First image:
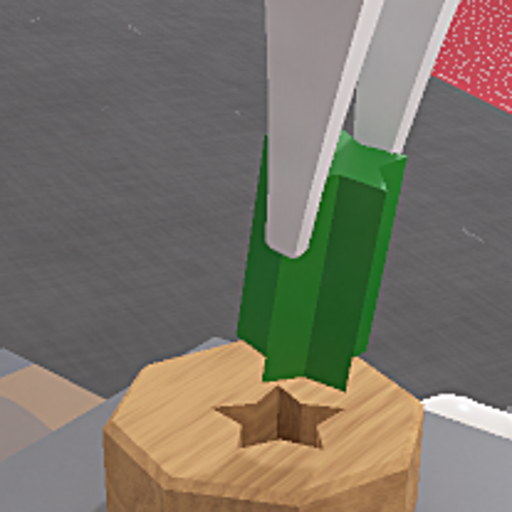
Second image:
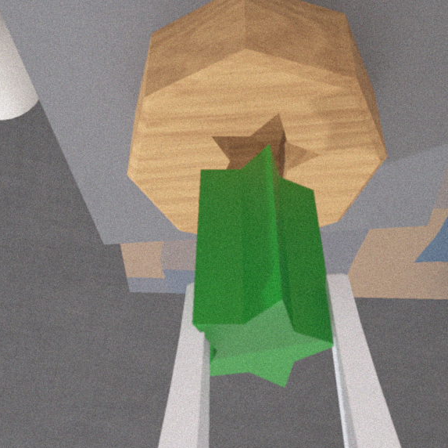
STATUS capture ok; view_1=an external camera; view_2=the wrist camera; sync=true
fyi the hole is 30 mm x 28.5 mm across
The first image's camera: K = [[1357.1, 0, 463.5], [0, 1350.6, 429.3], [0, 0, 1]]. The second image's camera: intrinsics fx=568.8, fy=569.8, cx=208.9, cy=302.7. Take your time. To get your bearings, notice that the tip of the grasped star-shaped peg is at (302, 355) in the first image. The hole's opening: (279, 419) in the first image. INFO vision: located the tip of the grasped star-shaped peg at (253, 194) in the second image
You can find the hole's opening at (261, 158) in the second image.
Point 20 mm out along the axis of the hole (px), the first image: (280, 339)
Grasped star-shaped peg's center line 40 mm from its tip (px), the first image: (331, 190)
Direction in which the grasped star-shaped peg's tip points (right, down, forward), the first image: [-0.21, 0.79, 0.57]
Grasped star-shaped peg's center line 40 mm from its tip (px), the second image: (258, 318)
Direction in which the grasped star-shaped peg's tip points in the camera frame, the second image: [0.02, -0.76, 0.65]
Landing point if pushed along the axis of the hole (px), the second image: (251, 148)
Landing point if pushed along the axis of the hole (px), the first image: (300, 420)

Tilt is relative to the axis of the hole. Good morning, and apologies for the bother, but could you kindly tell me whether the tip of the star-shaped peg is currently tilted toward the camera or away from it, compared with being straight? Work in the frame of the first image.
Away

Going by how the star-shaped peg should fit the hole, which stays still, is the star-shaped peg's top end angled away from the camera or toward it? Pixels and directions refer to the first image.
The top end is angled 6 degrees toward the camera.

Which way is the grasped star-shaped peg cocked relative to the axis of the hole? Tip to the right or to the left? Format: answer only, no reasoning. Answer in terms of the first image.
Left

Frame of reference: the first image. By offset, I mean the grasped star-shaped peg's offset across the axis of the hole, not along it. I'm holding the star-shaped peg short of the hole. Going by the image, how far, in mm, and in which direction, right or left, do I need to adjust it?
4.7 mm, left
